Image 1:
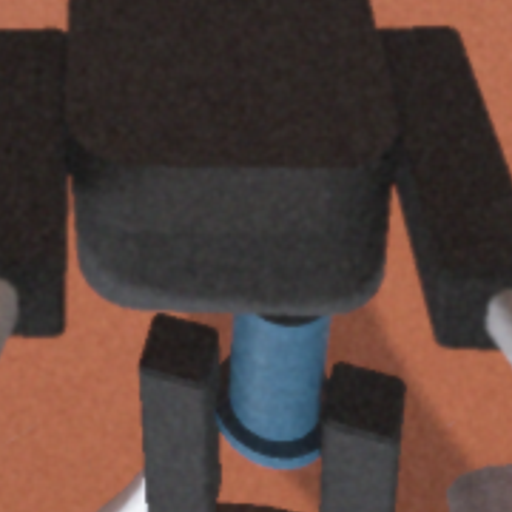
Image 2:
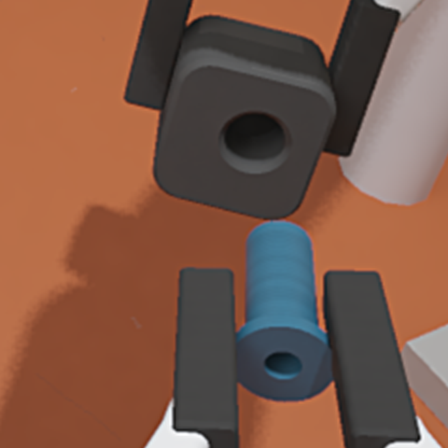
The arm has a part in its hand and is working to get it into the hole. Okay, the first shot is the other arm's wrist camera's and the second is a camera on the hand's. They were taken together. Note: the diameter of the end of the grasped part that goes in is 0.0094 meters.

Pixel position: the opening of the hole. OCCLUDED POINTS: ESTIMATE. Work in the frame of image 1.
(243, 195)
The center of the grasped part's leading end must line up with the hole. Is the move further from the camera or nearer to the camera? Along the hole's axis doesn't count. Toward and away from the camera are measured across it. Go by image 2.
nearer
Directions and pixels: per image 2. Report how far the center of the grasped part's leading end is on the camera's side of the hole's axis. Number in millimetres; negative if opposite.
-6
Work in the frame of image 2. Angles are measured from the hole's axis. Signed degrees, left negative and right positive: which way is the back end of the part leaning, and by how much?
-2°
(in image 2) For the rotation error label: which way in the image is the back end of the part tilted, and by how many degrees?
Left, 2°
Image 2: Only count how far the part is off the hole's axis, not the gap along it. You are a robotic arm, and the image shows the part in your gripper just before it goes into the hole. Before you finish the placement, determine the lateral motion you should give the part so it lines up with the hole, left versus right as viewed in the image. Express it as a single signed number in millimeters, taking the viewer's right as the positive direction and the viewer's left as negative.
-2 mm
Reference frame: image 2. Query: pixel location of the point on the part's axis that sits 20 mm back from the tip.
(282, 352)
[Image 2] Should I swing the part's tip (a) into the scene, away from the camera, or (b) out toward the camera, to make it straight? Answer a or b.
a
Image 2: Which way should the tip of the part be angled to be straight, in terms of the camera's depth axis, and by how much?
Away from the camera, 2°
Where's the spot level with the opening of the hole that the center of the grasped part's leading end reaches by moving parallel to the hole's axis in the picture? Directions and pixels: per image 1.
(288, 149)
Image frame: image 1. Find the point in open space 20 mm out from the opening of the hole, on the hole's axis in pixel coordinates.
(242, 338)
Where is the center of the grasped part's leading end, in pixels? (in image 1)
(283, 282)
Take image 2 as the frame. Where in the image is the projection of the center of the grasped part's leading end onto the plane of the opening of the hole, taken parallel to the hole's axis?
(272, 176)
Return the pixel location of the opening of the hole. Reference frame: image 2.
(254, 142)
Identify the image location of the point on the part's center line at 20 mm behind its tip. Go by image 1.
(274, 397)
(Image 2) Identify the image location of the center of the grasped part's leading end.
(278, 247)
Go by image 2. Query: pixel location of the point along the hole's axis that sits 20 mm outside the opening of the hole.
(259, 216)
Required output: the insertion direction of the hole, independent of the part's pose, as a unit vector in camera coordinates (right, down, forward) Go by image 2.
[0.14, -0.42, 0.90]
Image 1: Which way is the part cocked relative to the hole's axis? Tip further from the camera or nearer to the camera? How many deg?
nearer, 3 degrees
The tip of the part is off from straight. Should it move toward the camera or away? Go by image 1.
away
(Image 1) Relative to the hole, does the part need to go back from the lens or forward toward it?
Forward toward the lens, 6 mm.
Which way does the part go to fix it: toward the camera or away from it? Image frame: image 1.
Toward the camera, 6 mm.
